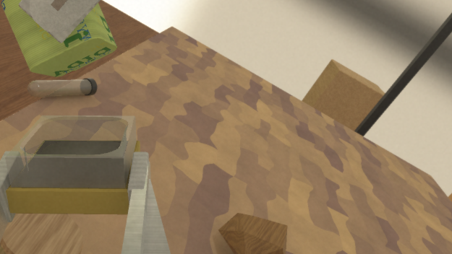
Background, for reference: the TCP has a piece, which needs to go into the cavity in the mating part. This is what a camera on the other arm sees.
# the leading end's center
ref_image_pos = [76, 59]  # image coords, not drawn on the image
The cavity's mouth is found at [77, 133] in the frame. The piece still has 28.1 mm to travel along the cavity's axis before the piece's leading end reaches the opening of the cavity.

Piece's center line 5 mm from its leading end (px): [71, 47]
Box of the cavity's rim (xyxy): [16, 117, 128, 153]
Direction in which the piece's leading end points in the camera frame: [0.39, 0.92, 0.02]
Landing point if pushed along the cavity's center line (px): [83, 125]
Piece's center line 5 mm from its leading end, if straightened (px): [75, 46]
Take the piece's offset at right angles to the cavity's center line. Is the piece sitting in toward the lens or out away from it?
out
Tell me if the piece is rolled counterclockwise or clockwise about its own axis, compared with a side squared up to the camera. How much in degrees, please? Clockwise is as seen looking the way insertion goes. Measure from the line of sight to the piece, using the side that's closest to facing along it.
Clockwise, 17°
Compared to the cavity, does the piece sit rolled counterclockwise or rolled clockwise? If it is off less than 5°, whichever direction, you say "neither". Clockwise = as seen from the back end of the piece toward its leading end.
neither
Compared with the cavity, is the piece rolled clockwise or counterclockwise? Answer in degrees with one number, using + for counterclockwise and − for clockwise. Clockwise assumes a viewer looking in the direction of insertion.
-4
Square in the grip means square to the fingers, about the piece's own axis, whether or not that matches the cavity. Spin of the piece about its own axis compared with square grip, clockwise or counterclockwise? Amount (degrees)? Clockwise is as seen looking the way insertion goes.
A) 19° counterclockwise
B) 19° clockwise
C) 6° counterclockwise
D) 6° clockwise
D
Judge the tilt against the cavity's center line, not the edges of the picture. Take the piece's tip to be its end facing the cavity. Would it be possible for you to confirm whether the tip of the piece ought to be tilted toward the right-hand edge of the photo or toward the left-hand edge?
It ought to be tilted toward the left-hand edge.
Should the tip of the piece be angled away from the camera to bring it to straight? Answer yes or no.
yes
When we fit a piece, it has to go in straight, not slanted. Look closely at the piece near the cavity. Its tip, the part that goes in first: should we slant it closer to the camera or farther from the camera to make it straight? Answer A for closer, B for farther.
B
